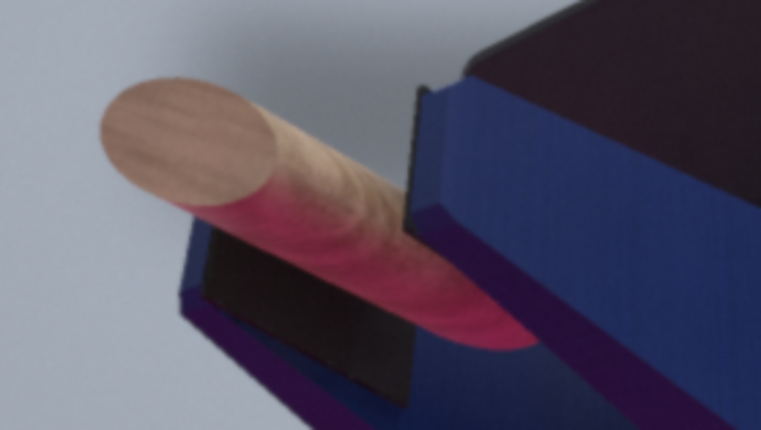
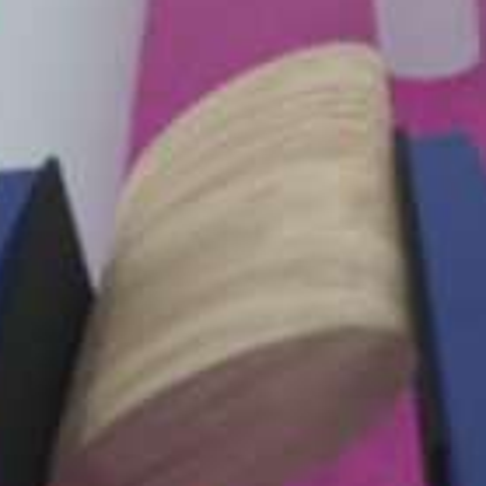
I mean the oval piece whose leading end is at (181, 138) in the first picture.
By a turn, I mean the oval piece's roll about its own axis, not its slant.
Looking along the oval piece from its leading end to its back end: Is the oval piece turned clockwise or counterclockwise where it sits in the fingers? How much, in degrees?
clockwise, 30°

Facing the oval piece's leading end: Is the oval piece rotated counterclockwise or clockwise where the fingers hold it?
clockwise

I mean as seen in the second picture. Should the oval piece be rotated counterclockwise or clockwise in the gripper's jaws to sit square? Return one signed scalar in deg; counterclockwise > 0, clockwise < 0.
-30

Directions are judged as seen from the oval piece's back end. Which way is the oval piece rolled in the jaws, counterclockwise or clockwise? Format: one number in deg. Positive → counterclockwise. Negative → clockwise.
30
